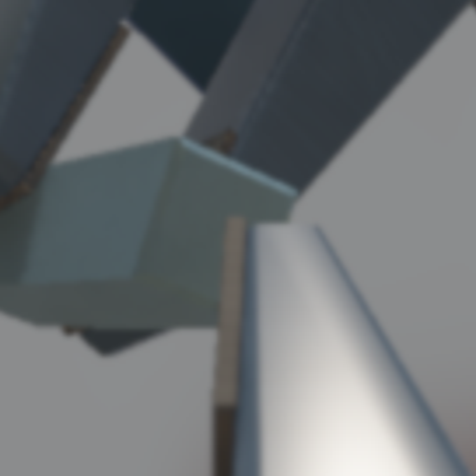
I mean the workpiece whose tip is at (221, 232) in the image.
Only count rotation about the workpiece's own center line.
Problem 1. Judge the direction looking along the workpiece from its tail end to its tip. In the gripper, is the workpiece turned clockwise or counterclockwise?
Clockwise
